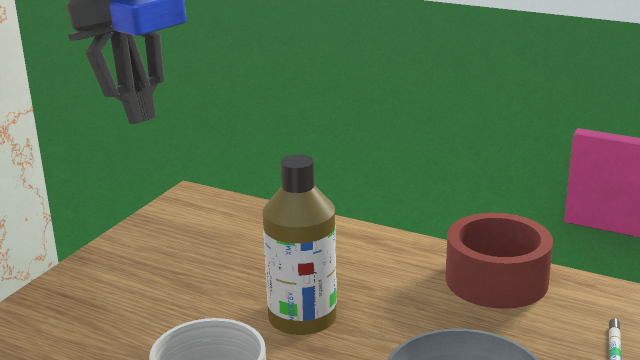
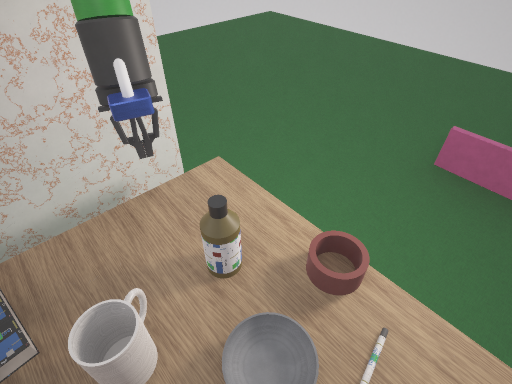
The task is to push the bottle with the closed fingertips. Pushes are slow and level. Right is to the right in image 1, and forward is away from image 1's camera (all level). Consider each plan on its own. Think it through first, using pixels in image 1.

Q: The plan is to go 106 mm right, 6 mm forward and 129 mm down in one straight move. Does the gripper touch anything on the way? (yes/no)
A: Path of the gripper's tip: (142, 120) to (273, 246)
Height above the table: 182 mm to 53 mm
After 152 mm, the body of the gripper hits the bottle at (282, 158).
Answer: yes

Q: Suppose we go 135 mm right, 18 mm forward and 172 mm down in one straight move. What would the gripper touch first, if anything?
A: Path of the gripper's tip: (142, 120) to (306, 278)
Height above the table: 182 mm to 10 mm
After 149 mm, the body of the gripper hits the bottle at (282, 158).
Answer: The bottle

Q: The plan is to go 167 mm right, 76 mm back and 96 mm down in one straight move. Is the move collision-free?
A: Path of the gripper's tip: (142, 120) to (341, 260)
Height above the table: 182 mm to 86 mm
After 124 mm, a finger hits the bottle at (280, 161).
Answer: No.
